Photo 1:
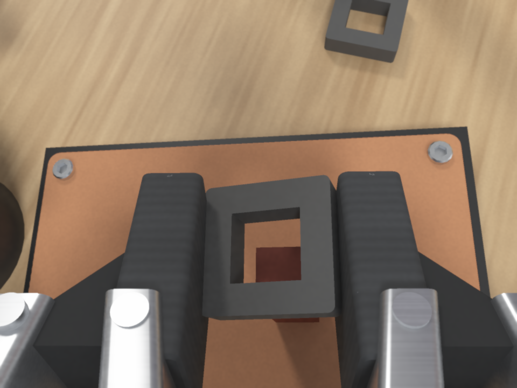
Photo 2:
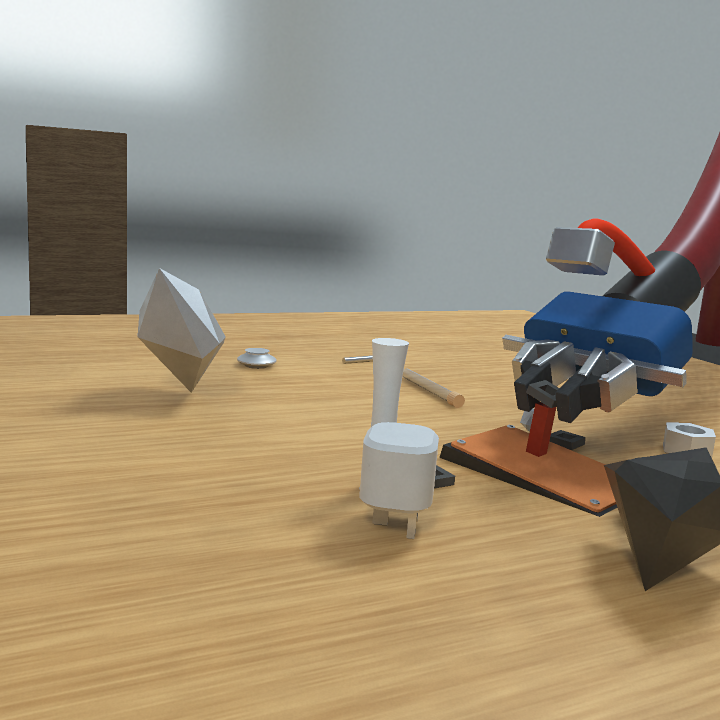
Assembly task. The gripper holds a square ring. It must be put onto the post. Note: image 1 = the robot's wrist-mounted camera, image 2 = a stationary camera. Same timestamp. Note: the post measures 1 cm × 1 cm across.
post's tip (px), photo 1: (284, 275)
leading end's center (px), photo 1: (276, 253)
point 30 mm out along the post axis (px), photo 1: (262, 230)
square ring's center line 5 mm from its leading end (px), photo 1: (266, 246)
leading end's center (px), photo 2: (546, 397)
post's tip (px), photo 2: (546, 404)
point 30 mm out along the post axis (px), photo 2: (555, 360)
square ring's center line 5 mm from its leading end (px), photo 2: (549, 391)
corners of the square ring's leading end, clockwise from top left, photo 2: (525, 392), (542, 387), (568, 403), (551, 408)
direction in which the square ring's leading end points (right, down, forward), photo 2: [-0.25, 0.87, 0.41]
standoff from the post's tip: 0.005 m
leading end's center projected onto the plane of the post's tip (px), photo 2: (545, 405)
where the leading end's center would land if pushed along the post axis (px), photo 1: (279, 260)
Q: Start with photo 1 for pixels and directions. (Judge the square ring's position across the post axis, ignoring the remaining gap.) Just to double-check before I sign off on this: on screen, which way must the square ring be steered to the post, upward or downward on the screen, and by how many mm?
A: Downward, 3 mm
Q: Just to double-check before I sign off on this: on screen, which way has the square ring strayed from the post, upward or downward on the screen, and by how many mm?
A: Upward, 3 mm
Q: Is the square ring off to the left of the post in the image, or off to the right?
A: It's off to the left.
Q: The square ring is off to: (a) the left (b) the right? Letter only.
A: a
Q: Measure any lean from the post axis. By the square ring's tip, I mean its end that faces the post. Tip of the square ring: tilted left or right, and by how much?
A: Right by 11°
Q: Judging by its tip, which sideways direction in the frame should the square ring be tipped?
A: Left
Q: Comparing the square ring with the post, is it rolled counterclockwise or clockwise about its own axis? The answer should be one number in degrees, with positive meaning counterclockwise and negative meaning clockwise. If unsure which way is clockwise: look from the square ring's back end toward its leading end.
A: 0
